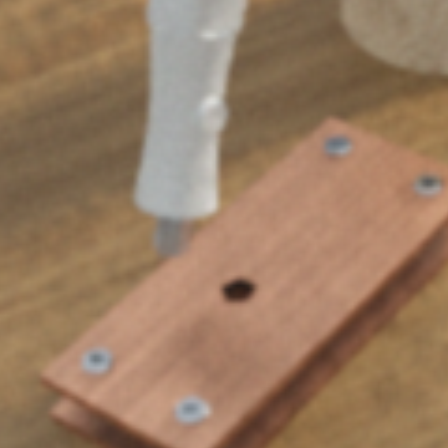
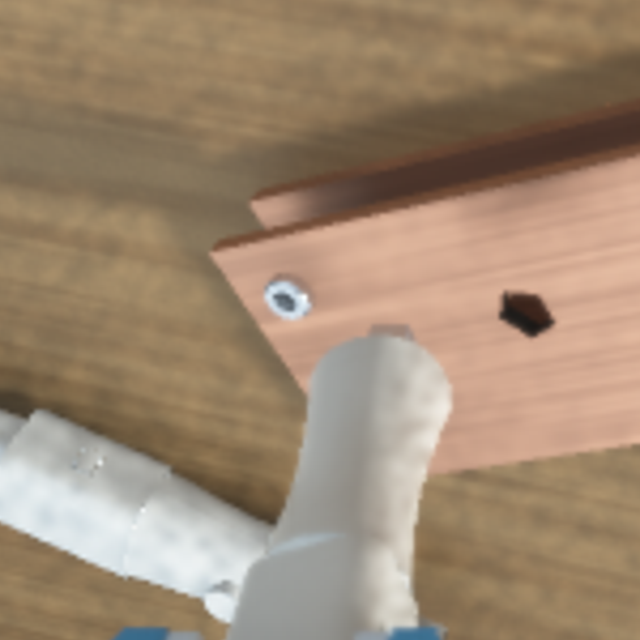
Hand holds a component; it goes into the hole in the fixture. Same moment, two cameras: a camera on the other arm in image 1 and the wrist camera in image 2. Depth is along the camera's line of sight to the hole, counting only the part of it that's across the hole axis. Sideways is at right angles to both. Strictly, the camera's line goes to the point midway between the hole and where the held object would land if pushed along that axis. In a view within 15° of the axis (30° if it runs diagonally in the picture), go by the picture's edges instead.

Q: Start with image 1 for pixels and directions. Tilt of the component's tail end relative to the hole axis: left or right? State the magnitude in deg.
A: right, 14 deg

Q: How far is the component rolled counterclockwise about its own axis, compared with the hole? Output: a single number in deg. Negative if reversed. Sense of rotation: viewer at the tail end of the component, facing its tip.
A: -7

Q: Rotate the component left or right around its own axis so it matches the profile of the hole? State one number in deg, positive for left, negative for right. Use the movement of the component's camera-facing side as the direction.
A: -7

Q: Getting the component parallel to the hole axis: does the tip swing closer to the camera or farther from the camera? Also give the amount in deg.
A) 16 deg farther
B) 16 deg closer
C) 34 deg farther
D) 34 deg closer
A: A

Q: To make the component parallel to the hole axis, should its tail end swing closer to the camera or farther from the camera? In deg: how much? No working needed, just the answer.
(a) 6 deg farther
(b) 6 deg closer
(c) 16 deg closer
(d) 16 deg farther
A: c
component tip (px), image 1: x=170, y=250
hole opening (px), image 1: x=238, y=290
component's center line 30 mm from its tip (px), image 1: x=193, y=29
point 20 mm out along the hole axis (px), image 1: x=221, y=174
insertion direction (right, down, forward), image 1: [0.05, 0.63, 0.78]
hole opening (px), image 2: x=525, y=313
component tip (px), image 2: x=392, y=343
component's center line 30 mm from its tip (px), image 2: x=332, y=589
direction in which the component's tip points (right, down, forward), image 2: [0.00, -0.42, 0.91]
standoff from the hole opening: 8.8 mm
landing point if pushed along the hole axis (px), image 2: x=438, y=272
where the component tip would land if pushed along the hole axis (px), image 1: x=179, y=299
